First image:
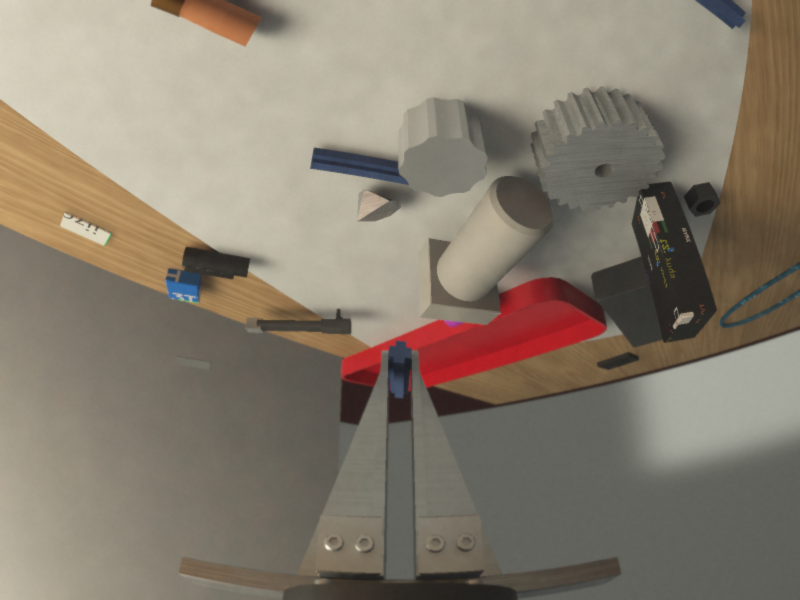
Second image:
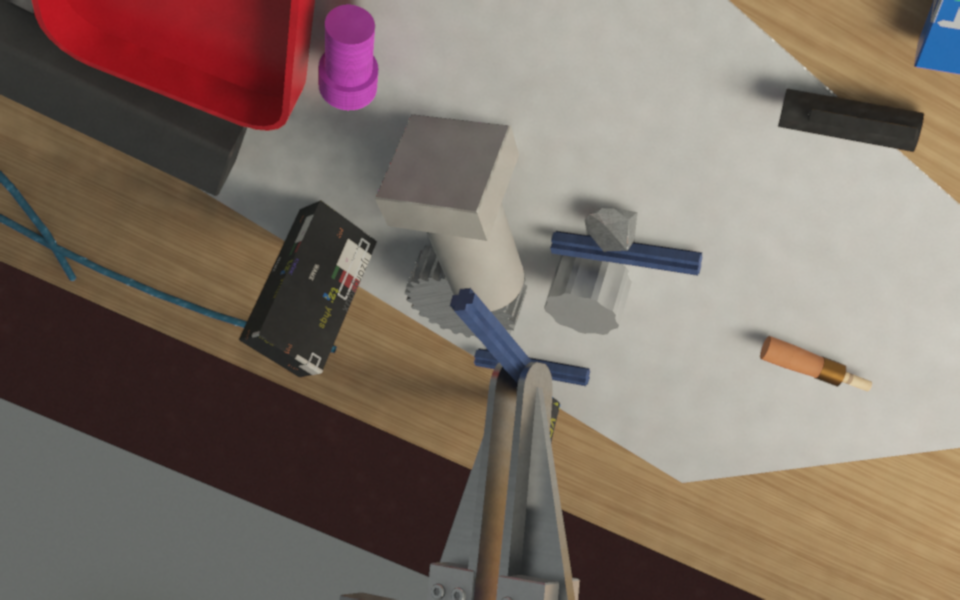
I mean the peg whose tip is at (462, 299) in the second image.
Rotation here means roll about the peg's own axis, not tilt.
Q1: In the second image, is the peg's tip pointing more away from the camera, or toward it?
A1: Toward
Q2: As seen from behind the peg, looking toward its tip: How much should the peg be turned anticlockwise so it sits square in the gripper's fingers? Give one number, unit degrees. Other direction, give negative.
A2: 6
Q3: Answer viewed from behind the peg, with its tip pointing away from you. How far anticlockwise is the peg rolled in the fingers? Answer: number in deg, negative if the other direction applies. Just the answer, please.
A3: -6
